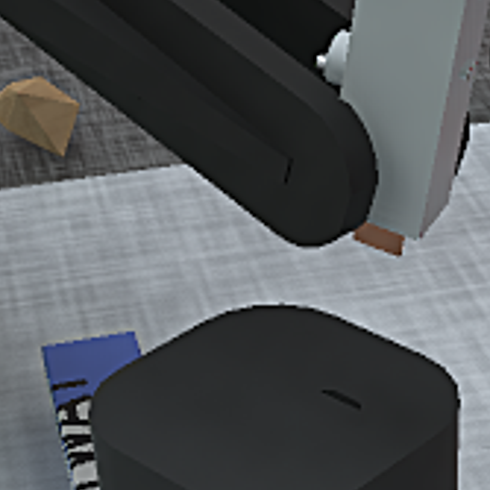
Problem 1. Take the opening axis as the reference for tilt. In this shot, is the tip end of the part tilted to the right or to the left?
It's tilted to the left.
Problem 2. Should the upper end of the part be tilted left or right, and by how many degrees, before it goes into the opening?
Left, 9 degrees
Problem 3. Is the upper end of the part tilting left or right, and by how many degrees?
Right, 9 degrees
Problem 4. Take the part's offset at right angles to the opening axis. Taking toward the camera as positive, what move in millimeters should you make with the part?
-4.8 mm
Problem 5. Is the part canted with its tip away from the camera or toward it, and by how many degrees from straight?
Tip away from the camera, 7°
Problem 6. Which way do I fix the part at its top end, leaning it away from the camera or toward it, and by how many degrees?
Away from the camera, 7°
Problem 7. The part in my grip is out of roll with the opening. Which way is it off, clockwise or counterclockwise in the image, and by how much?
Counterclockwise, by 18°.
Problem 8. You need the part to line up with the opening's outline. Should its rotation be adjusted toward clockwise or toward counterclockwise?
It should be adjusted toward clockwise.
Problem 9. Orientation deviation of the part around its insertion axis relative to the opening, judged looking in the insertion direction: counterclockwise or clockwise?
counterclockwise
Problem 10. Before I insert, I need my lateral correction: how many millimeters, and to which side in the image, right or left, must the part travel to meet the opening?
4.2 mm, left
